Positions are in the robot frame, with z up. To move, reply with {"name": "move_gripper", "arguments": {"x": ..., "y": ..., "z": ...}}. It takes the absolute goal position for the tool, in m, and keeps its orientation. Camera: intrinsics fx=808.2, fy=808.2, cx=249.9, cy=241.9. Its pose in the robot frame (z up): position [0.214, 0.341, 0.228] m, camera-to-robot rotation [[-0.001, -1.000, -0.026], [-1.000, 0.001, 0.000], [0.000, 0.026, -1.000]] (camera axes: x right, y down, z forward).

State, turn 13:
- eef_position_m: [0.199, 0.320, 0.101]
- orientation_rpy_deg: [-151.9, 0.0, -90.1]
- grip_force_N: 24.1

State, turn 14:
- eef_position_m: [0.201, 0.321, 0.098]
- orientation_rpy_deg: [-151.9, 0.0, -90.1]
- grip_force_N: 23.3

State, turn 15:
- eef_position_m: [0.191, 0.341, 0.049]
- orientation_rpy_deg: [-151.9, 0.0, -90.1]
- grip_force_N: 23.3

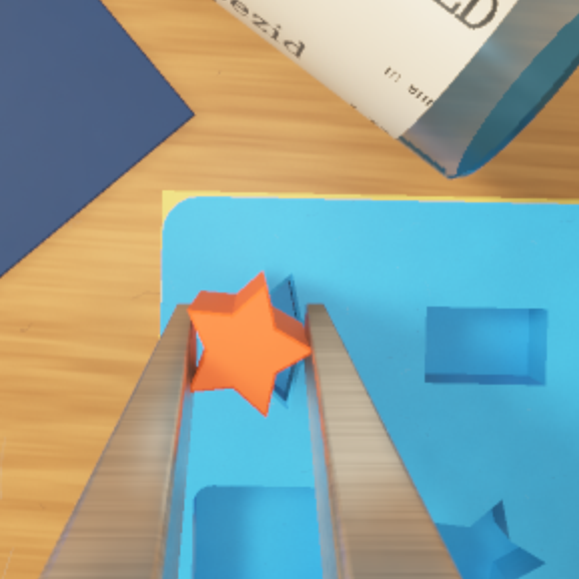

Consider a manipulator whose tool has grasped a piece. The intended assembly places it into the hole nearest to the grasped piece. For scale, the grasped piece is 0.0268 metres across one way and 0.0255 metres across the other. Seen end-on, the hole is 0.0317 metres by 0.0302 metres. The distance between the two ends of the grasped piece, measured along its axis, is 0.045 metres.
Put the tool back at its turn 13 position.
{"name": "move_gripper", "arguments": {"x": 0.199, "y": 0.320, "z": 0.101}}
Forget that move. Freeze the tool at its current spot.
{"name": "move_gripper", "arguments": {"x": 0.191, "y": 0.341, "z": 0.049}}
